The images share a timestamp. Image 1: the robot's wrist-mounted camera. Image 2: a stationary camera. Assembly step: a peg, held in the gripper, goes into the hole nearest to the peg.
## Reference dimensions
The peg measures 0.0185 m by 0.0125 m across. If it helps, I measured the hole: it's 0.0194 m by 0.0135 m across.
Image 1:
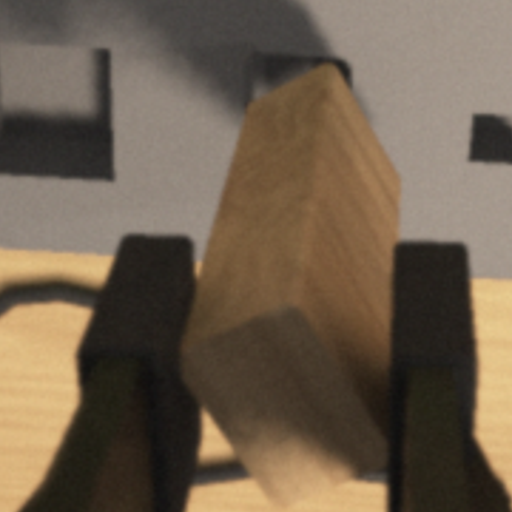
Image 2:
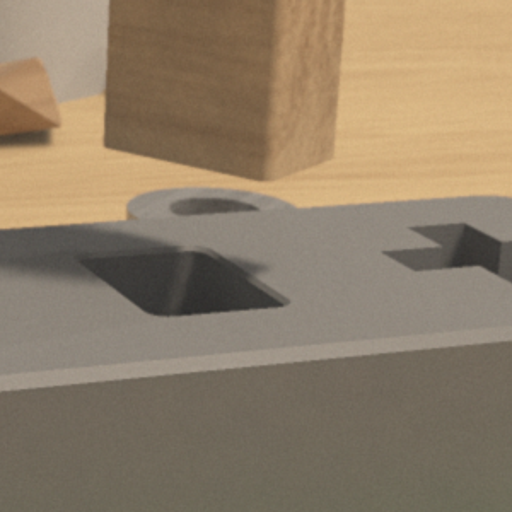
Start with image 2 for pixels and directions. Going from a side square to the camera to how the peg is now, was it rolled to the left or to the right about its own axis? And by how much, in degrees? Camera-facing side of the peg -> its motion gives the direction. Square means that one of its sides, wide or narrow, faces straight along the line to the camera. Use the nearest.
32 degrees left

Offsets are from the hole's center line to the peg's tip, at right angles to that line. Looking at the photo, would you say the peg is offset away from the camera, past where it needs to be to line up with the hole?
Yes

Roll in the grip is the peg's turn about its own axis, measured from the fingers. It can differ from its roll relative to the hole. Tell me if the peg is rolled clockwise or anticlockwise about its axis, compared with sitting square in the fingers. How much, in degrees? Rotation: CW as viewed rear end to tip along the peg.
30 degrees anticlockwise

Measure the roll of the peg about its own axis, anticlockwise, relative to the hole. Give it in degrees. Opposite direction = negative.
32

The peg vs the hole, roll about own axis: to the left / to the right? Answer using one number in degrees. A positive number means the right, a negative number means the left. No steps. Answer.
32

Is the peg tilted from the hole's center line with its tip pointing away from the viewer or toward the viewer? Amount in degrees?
1 degree away

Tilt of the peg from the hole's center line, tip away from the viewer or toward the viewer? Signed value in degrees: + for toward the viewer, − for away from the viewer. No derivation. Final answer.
-1
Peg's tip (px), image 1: [324, 145]
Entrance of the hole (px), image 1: [295, 127]
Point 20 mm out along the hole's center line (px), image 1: [283, 190]
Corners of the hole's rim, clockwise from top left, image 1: [245, 54], [349, 60], [342, 197], [243, 191]
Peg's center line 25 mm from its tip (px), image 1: [310, 237]
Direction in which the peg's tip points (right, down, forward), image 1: [0.07, -0.48, 0.87]
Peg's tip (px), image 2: [218, 151]
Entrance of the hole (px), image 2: [179, 279]
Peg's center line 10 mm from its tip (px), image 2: [224, 45]
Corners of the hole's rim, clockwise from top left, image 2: [73, 255], [201, 245], [292, 304], [155, 316]
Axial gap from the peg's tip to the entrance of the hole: 11.3 mm
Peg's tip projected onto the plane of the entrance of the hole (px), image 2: [210, 268]
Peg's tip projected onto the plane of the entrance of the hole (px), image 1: [328, 112]

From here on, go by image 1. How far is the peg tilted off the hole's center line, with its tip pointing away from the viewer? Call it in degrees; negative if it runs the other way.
-1
